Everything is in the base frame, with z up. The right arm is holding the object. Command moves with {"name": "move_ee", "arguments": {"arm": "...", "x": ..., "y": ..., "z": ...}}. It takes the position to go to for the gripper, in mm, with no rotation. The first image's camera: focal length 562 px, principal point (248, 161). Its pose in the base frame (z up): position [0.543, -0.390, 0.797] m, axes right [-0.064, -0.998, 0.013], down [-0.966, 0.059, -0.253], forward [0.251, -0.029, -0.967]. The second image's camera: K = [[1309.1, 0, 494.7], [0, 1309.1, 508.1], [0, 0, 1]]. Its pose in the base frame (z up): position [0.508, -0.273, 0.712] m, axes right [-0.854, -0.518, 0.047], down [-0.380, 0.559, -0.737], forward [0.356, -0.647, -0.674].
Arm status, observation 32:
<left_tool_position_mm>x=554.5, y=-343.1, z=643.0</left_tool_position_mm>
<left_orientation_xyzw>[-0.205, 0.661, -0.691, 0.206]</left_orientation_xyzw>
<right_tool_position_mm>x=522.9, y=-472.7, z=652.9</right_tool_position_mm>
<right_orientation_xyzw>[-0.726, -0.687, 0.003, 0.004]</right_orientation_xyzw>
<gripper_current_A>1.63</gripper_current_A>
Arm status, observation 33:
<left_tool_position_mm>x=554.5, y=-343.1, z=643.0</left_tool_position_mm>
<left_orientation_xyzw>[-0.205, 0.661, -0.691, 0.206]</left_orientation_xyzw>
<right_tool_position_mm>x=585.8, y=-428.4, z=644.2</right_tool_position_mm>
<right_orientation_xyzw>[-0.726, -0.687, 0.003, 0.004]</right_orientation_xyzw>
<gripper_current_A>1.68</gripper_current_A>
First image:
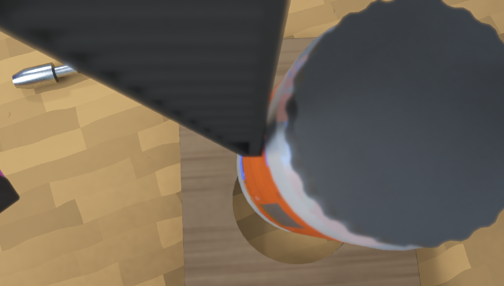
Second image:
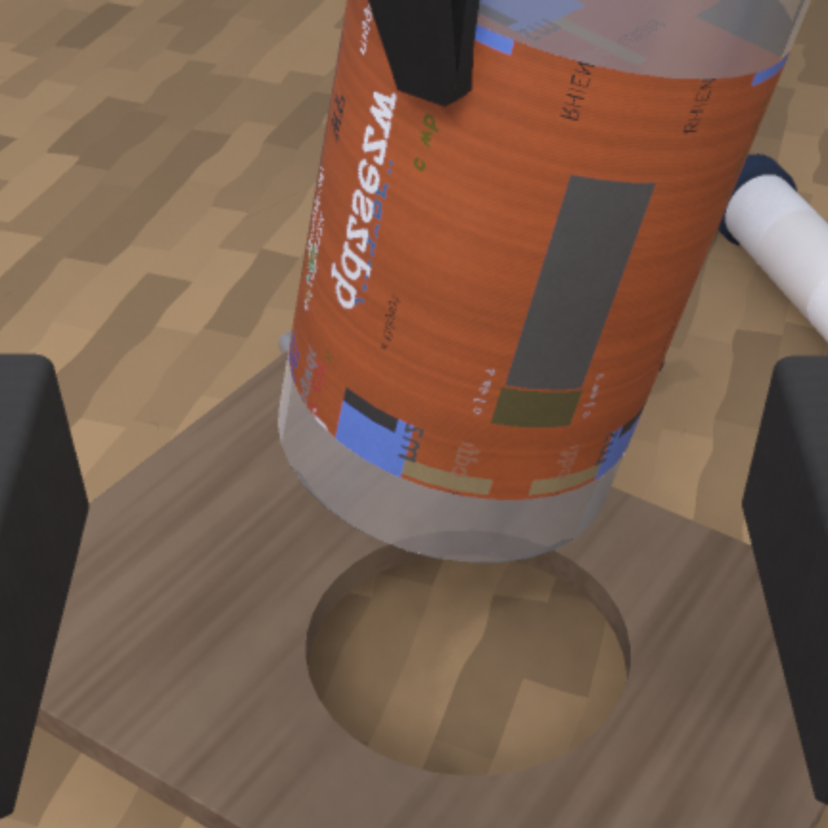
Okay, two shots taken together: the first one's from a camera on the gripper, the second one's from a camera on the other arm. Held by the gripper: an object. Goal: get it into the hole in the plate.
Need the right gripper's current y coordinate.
-428.4
